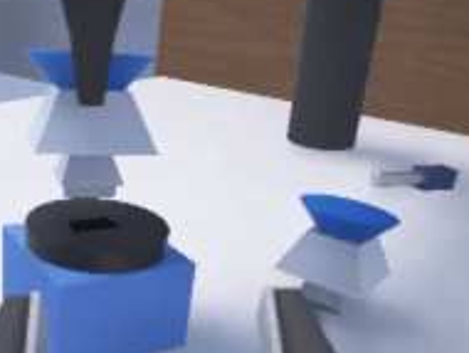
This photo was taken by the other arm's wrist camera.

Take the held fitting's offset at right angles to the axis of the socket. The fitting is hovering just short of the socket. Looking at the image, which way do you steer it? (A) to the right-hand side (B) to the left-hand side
A
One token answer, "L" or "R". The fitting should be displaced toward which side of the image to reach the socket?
R
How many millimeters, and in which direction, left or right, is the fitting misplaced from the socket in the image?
2.9 mm, left
